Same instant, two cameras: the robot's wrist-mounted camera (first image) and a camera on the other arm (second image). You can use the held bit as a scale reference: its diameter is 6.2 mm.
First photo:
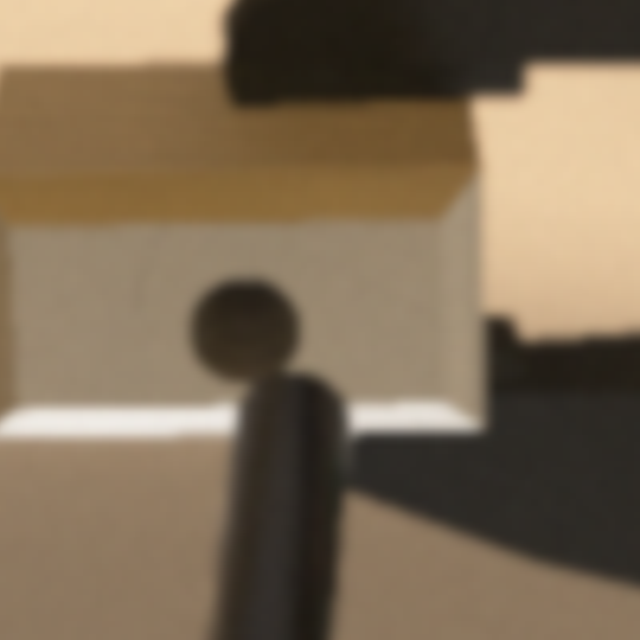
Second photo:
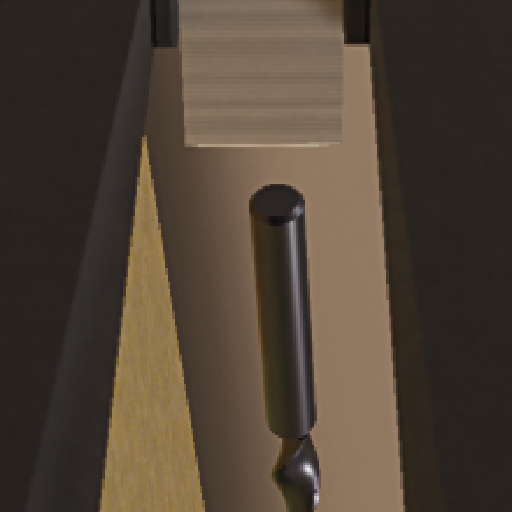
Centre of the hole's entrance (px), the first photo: (245,331)
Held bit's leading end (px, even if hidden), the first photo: (293,420)
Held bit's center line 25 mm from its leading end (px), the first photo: (270,616)
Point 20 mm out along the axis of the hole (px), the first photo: (241,453)
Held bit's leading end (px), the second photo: (276,200)
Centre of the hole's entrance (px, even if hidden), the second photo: (274,76)
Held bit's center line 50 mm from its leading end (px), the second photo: (296,492)
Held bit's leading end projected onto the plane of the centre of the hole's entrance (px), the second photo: (274,92)
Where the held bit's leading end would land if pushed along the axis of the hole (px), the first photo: (293,331)

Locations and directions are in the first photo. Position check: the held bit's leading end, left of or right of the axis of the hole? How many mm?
Right, 2.7 mm

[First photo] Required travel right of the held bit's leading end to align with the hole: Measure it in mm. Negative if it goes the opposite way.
-2.7

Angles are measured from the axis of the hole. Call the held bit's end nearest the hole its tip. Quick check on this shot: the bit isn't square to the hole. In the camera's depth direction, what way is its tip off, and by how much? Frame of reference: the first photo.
Toward the camera, 2.3°

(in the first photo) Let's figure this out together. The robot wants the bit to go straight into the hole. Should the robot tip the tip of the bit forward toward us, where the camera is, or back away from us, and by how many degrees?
Back away from us, 2.3 degrees.

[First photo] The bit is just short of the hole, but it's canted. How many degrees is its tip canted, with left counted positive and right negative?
-2.5°

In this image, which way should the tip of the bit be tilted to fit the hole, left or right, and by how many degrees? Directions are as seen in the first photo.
Left, 2.5 degrees
